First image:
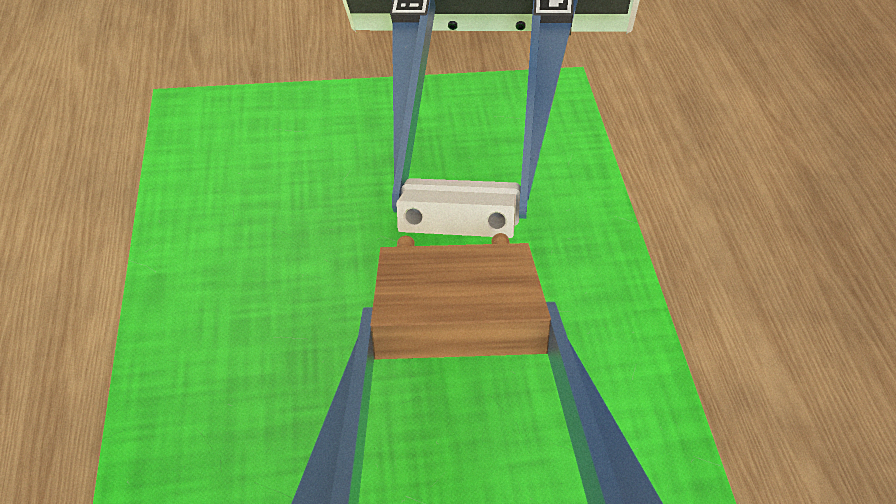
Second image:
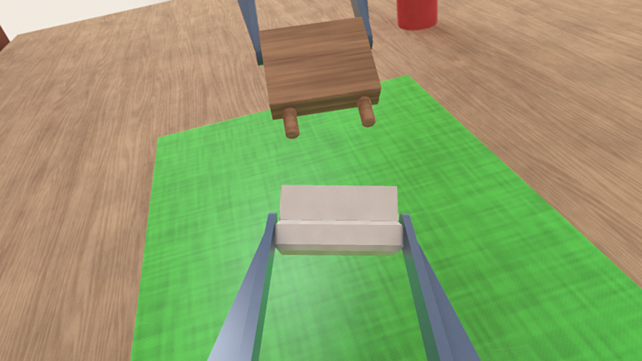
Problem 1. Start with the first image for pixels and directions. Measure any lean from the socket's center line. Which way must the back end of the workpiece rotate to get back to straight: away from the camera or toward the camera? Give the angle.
Toward the camera, 2°
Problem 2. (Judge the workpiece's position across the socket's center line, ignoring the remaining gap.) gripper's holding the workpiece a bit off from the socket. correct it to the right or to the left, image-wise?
to the left
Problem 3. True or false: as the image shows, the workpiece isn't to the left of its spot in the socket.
True
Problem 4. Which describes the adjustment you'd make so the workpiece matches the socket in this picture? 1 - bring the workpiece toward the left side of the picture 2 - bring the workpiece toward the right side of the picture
1
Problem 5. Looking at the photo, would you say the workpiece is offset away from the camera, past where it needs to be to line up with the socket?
No
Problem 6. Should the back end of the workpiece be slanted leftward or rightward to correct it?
It should be slanted leftward.
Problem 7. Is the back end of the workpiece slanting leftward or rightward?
It slants rightward.
